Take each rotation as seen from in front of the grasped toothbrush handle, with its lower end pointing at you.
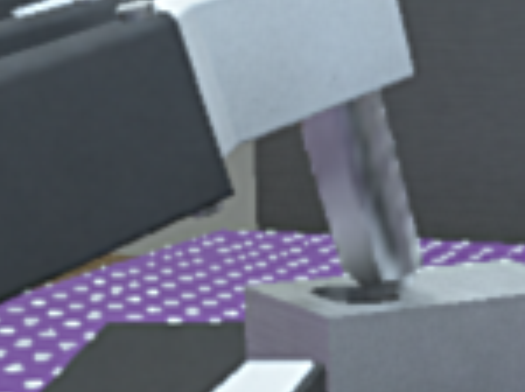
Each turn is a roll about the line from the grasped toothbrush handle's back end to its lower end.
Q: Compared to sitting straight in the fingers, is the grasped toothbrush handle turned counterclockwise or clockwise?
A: Clockwise

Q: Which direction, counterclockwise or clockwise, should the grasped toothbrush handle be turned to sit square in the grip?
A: Counterclockwise
